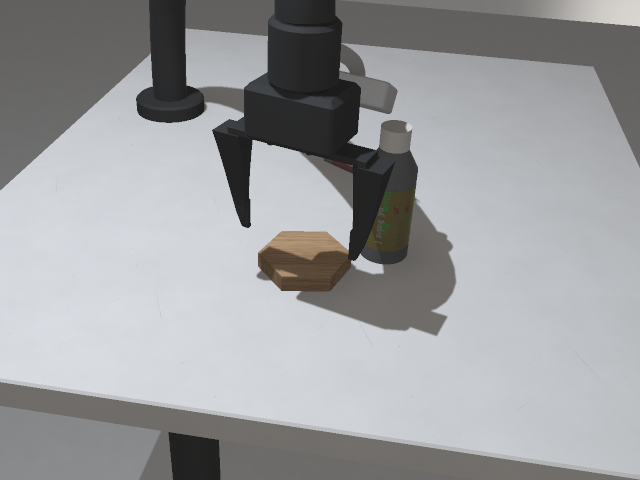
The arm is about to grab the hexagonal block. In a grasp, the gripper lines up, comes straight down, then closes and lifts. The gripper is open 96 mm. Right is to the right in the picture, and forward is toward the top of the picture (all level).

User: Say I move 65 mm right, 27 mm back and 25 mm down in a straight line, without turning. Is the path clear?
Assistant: No.
